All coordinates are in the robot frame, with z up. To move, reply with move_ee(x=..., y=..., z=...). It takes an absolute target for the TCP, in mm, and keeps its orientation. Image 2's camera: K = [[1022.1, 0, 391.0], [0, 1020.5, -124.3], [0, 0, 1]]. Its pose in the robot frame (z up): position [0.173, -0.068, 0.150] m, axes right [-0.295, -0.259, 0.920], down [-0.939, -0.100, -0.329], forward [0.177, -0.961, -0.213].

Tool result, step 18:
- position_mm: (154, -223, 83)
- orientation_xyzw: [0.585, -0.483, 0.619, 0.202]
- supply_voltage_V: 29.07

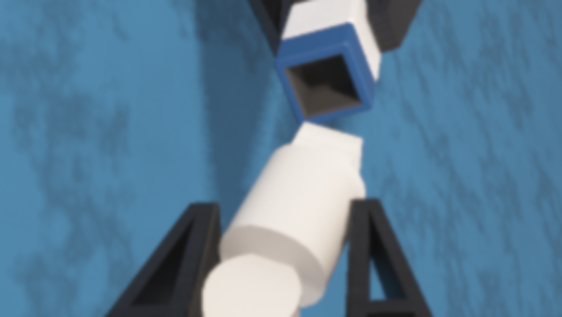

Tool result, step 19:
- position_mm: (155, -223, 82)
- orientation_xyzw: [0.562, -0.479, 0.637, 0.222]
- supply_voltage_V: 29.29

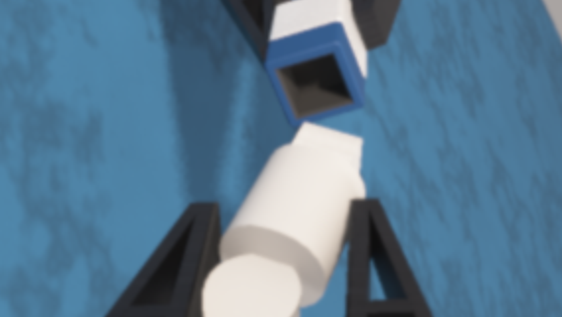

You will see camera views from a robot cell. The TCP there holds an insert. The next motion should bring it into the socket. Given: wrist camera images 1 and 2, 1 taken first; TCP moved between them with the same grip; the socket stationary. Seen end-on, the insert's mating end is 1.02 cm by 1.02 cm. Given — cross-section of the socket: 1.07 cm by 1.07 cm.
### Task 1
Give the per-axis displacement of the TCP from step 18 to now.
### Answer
(1, 0, -1)
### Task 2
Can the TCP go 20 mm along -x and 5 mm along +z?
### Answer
move_ee(x=135, y=-223, z=87)
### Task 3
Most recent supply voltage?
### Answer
29.29 V
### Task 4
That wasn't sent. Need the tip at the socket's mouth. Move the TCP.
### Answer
move_ee(x=167, y=-242, z=75)
